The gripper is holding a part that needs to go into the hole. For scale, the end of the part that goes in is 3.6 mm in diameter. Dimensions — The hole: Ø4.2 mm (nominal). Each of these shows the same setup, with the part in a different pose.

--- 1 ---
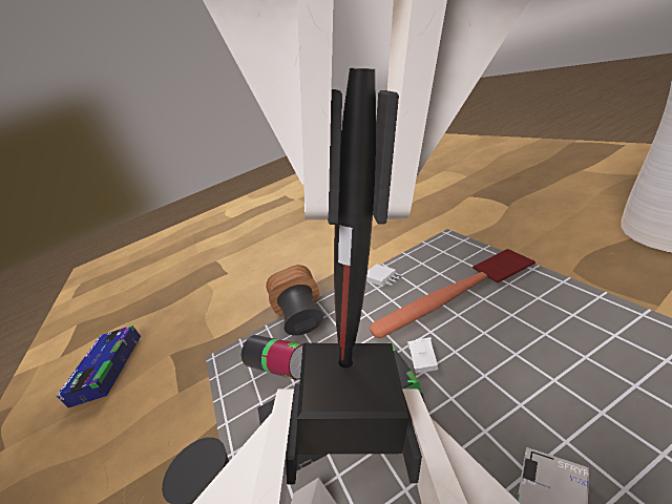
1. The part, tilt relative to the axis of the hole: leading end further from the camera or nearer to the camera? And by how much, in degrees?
0°
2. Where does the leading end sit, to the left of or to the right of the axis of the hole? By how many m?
left, 0.0001 m
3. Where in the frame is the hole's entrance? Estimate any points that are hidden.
x=345, y=362
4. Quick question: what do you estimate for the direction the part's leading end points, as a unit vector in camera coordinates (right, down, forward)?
[-0.03, 0.87, 0.48]
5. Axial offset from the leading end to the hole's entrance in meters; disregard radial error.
0.0011 m

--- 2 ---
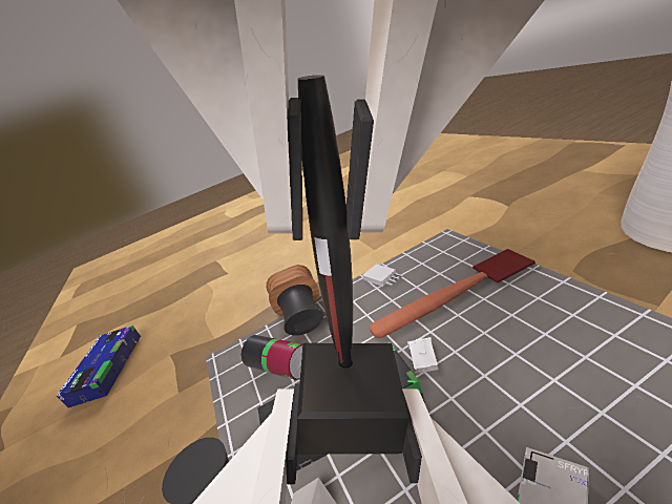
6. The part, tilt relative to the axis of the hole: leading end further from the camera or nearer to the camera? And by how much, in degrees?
further, 4°
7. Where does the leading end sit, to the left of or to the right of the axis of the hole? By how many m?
left, 0.0001 m
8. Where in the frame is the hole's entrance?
x=345, y=362
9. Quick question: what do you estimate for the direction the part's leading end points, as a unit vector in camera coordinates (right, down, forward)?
[0.09, 0.84, 0.54]
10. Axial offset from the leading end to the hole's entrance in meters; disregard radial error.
0.0004 m
